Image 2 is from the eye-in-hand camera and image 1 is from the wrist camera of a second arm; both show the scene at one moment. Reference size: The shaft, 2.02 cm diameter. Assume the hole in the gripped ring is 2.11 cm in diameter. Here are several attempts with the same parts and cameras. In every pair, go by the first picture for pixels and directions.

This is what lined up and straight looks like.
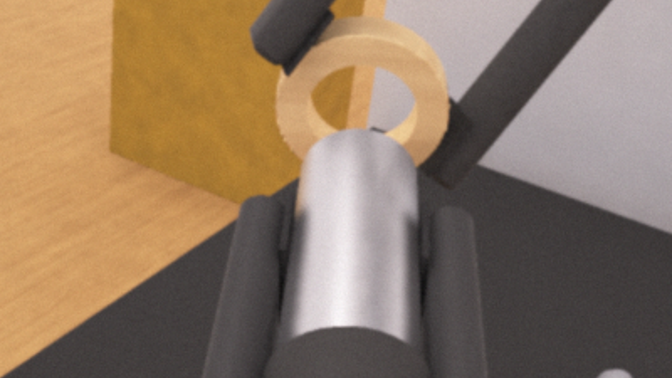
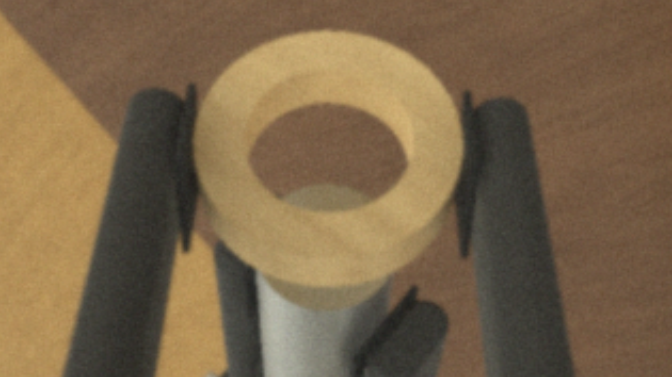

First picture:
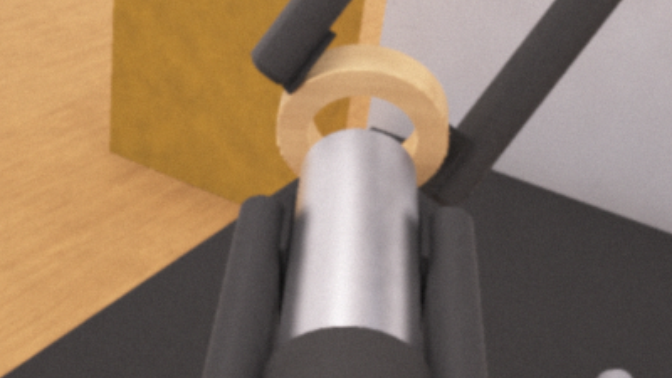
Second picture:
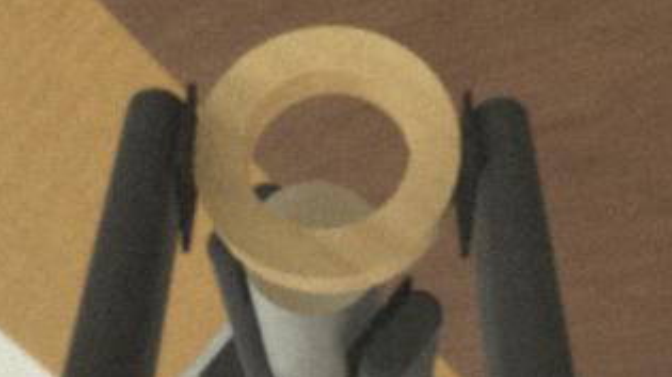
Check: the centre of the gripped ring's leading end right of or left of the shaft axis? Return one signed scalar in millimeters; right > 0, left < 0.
0.3
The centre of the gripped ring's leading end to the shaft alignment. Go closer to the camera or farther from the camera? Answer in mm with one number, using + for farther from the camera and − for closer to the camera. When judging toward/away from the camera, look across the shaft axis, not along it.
-4.5
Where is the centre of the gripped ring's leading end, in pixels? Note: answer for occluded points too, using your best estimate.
(362, 139)
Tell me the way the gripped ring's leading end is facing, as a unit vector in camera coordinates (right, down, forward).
[-0.02, 0.67, -0.74]

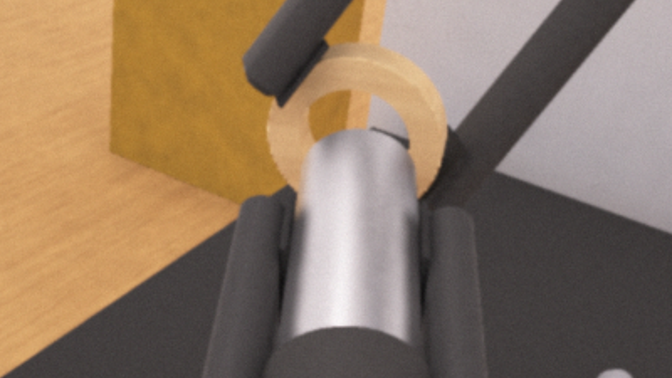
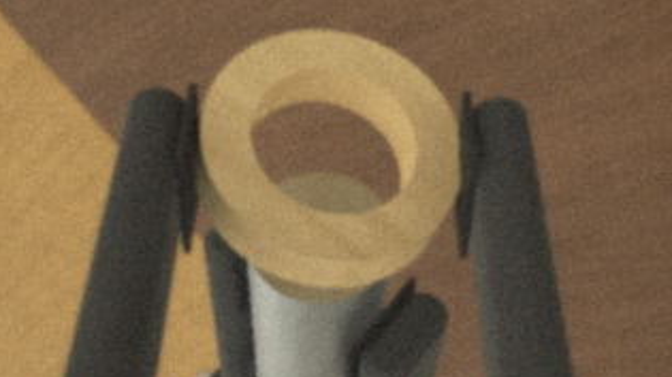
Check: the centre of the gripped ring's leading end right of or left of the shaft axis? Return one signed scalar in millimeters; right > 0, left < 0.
-1.3
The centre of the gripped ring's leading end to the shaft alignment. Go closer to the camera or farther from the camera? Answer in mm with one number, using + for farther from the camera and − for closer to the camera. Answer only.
-1.8
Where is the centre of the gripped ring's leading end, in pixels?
(354, 141)
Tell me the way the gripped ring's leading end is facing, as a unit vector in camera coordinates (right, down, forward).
[-0.13, 0.48, -0.87]

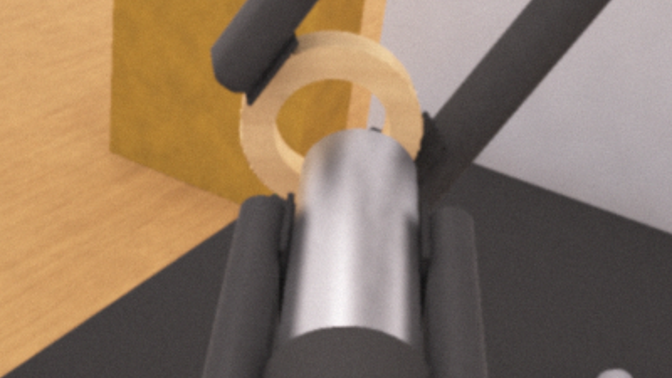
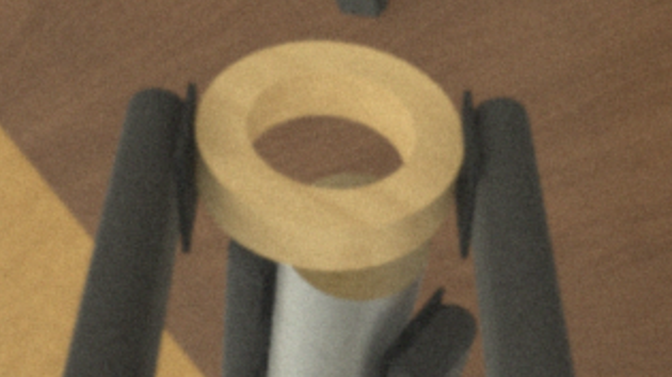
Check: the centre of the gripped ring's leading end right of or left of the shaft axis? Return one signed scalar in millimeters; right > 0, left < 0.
-5.3
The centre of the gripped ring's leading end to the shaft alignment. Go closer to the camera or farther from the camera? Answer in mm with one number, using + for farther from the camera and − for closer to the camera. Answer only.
1.3
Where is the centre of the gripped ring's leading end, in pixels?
(332, 132)
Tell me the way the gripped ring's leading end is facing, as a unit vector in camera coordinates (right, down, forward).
[0.12, 0.48, -0.87]

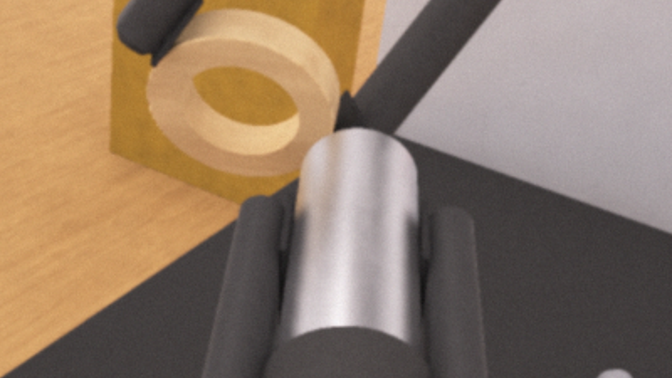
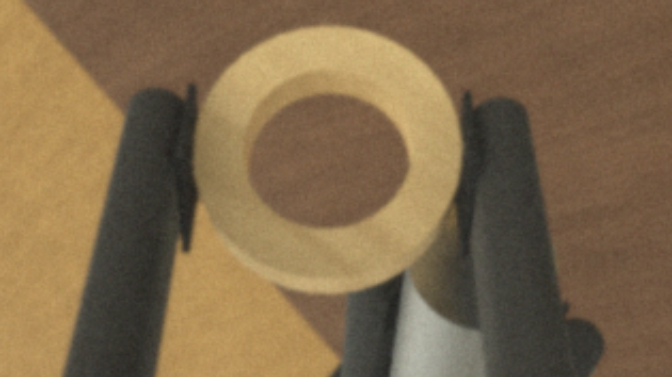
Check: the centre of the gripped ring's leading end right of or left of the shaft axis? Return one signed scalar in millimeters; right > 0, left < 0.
-22.1
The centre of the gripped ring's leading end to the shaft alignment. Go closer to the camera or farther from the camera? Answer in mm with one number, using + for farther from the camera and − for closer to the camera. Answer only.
3.6
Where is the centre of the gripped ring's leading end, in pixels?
(240, 112)
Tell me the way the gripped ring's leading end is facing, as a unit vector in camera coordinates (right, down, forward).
[-0.09, 0.72, -0.69]

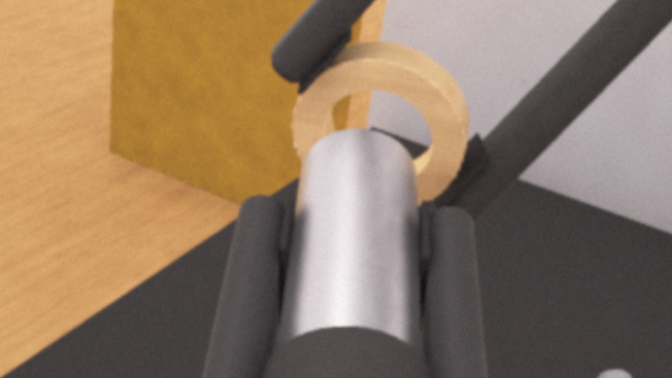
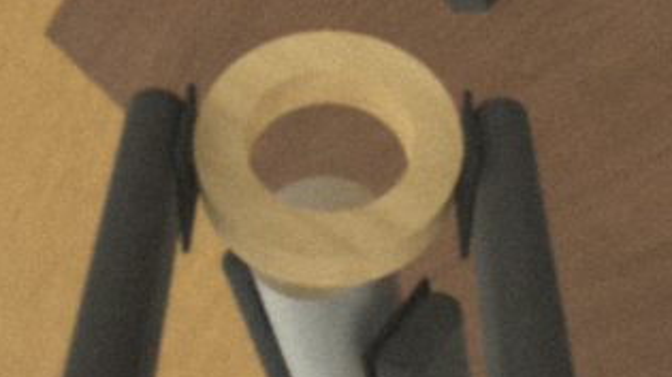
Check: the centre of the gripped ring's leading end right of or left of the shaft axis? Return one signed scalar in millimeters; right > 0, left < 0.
3.0
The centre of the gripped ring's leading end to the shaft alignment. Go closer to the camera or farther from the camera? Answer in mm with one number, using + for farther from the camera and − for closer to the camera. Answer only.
-2.3
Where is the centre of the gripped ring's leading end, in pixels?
(377, 139)
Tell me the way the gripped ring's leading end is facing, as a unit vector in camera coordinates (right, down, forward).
[-0.15, 0.54, -0.83]
